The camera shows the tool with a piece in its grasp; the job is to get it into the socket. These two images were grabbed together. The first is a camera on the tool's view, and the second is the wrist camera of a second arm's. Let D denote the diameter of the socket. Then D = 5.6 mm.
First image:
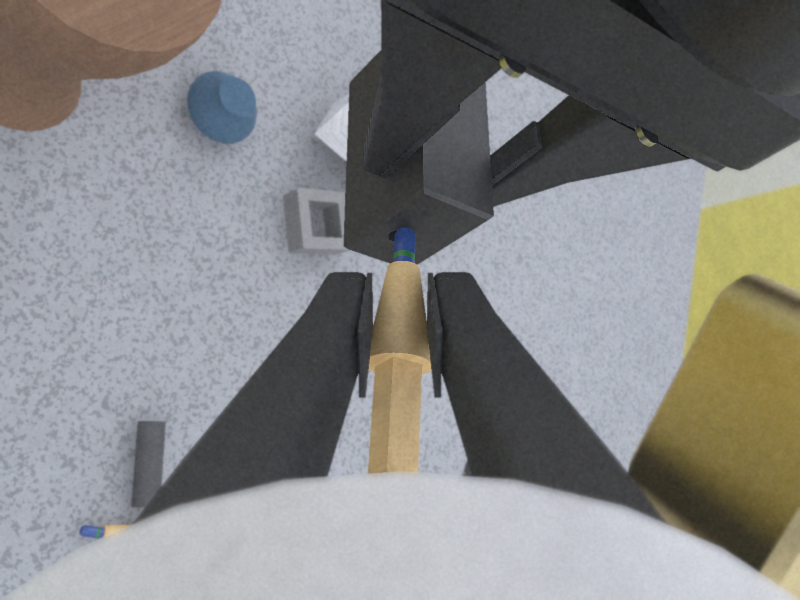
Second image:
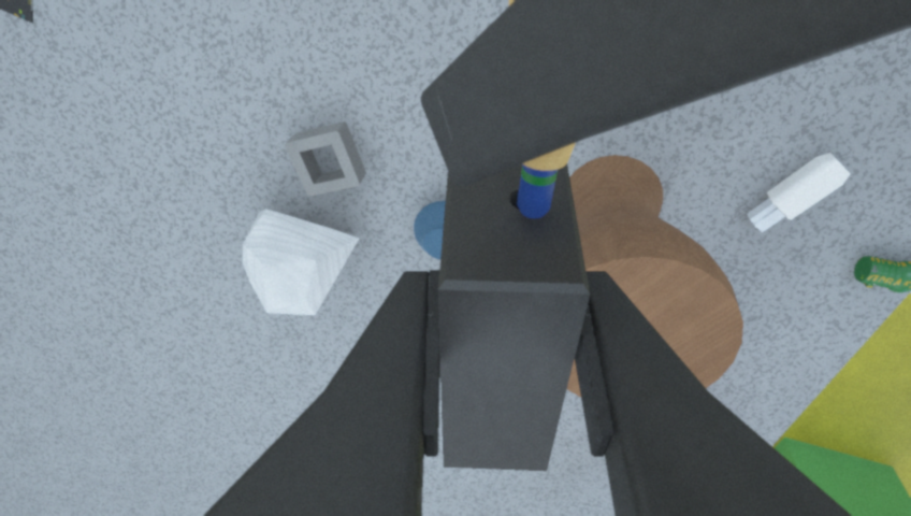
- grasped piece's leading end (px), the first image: (405, 231)
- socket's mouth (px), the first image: (400, 236)
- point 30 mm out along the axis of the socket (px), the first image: (400, 358)
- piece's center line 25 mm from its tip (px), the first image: (400, 332)
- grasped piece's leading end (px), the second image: (532, 210)
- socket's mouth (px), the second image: (527, 199)
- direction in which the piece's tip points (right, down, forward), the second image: [-0.04, 0.73, 0.68]
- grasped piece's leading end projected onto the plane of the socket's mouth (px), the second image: (532, 211)
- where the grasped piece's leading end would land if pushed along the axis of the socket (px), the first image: (405, 230)

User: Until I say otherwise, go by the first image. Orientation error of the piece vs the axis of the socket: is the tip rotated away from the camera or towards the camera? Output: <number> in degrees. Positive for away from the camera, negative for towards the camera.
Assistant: 0

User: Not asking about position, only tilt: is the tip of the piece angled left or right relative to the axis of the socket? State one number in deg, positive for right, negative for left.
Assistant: 3

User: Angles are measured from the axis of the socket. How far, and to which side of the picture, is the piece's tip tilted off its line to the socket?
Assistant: 3° to the right

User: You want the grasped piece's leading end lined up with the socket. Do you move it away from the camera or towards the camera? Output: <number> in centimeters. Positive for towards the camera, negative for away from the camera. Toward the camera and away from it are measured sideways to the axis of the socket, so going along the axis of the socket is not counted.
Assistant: -0.27

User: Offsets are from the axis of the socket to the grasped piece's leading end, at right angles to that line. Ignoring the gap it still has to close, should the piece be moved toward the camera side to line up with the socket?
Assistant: No

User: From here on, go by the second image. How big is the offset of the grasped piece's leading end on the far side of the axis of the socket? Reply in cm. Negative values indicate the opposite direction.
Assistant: -0.28
